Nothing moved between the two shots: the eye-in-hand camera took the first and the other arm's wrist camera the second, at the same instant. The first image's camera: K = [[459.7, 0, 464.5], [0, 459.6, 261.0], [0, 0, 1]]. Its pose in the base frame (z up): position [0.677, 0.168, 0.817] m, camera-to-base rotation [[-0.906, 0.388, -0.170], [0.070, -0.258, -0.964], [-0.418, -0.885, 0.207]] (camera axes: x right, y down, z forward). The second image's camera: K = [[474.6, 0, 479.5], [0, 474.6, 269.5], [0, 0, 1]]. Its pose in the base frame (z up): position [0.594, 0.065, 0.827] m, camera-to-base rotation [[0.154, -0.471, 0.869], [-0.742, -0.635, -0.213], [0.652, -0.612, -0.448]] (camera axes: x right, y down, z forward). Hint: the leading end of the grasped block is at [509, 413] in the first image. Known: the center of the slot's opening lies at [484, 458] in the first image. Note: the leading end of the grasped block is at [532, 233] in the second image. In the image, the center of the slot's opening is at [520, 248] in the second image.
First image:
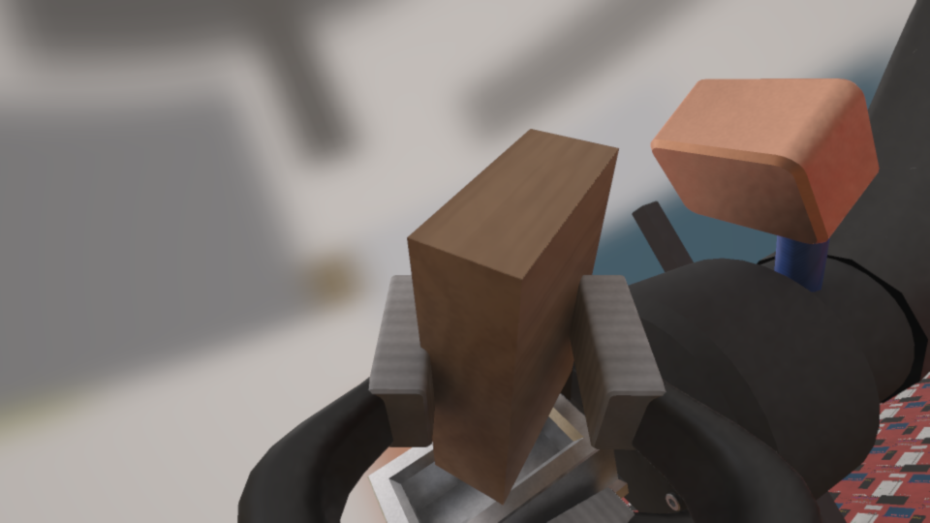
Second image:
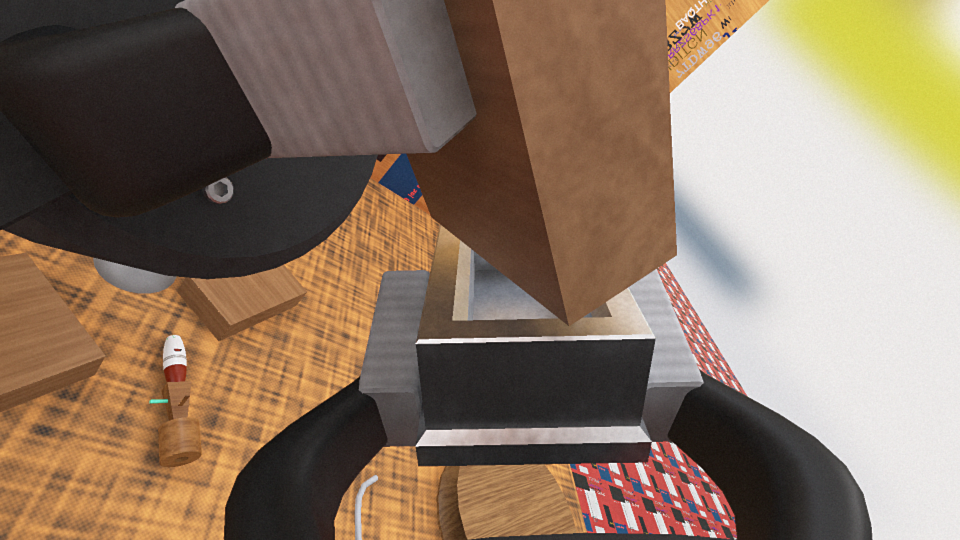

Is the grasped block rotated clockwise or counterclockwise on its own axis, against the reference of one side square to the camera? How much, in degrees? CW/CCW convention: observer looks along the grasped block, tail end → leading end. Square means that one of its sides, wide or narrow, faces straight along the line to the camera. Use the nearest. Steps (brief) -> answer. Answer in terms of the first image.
Across its leading end, its midline runs from [478, 398] to [541, 430]
Square to the camera, that would run from [474, 409] to [544, 418]
So it's rolled about 23° clockwise
Final answer: Clockwise, 23 deg
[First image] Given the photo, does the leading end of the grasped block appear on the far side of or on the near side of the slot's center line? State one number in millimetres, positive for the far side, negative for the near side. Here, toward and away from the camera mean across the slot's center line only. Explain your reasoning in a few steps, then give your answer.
The first image: leading end at [509, 413], slot at [484, 458]
The second image: leading end at [532, 233], slot at [520, 248]
Let g be the gap along the axis, d the offset away from the first image's camera, and s the offset to the right in the first image
s ≈ 9.6 mm
In the first image it looks 7.1 mm out along the axis: 0.6 g + 0.8 d - 0.05 s = 7.1
In the second image it looks 2.4 mm out along the axis: 0.9 g - 0.09 d - 0.42 s = 2.4
Solving: g = 7.5 mm, d = 3.8 mm
Final answer: 3.8
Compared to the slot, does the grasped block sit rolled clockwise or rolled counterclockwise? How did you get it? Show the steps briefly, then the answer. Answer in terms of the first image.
Across its leading end, its midline runs from [478, 398] to [541, 430]
Matched to the slot, that would run from [490, 388] to [530, 442]
So it's rolled about 29° counterclockwise
Final answer: Counterclockwise
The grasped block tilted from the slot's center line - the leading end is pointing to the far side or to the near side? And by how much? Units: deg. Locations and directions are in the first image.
Far side, 12 deg
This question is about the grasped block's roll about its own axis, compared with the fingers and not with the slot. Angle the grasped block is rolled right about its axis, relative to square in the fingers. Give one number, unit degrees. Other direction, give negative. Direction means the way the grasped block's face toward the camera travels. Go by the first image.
-30
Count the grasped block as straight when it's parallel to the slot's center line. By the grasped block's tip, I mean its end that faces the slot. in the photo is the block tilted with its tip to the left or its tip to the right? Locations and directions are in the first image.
left
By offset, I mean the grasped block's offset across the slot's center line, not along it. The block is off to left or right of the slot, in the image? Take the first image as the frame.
Right
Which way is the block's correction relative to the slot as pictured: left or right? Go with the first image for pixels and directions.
Left
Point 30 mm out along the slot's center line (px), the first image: [451, 374]
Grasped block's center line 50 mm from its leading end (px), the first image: [521, 261]
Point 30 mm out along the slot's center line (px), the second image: [522, 71]
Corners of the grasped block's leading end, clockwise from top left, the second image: [431, 217], [509, 176], [677, 255], [569, 327]
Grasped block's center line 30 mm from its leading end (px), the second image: [479, 28]
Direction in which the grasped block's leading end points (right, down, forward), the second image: [0.27, 0.78, 0.57]
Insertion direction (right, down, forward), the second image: [0.03, 0.88, 0.47]
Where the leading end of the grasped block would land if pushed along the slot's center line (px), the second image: [531, 275]
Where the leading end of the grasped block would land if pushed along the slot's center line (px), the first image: [515, 432]
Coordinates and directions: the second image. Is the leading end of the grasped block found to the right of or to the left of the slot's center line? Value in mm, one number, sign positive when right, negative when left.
1.9
